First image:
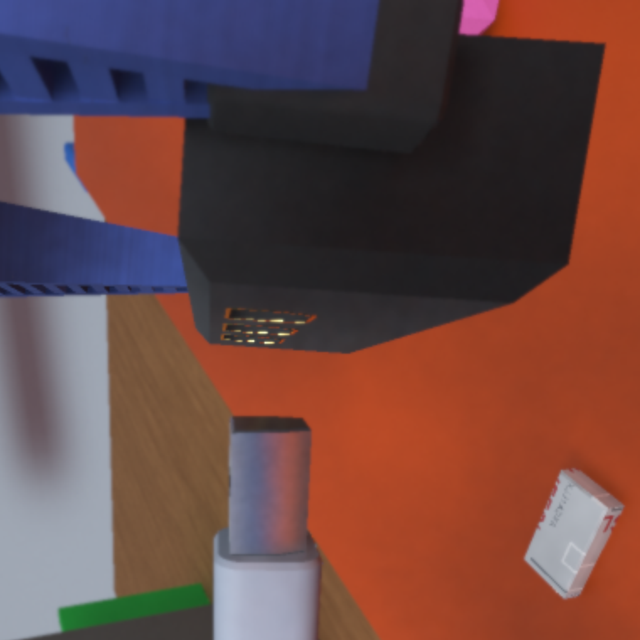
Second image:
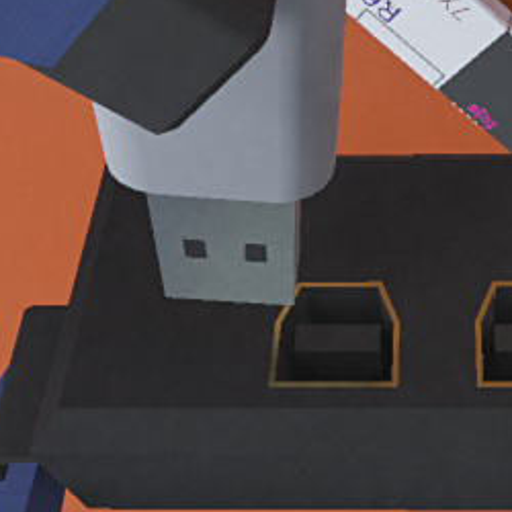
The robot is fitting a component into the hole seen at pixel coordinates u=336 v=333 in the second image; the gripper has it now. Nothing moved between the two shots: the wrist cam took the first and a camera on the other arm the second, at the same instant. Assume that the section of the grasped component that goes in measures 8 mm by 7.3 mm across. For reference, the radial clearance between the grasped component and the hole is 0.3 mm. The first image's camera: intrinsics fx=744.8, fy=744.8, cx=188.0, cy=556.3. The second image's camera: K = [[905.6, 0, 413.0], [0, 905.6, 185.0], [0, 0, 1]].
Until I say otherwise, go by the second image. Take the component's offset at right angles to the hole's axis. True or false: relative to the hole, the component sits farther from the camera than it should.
True
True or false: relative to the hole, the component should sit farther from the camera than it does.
False
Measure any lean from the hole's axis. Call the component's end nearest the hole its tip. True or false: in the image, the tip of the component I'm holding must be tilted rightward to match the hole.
True
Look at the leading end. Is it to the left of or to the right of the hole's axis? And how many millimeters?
5.1 mm left
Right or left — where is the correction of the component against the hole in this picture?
Right
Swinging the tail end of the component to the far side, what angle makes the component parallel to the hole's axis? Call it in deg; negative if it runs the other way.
-1
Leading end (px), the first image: (269, 422)
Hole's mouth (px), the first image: (269, 316)
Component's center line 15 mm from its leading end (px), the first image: (265, 571)
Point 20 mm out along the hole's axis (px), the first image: (251, 516)
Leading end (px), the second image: (237, 256)
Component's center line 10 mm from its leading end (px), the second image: (230, 155)
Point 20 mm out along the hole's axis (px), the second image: (301, 173)
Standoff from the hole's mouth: 10.1 mm
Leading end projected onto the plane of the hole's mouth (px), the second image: (263, 326)
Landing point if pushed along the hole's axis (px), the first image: (279, 310)
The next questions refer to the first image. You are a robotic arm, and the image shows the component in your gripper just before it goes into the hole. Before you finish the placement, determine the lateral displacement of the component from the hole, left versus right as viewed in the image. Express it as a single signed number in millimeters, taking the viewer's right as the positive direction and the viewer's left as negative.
+1.0 mm
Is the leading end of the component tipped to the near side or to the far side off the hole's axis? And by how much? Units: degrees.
8° to the near side
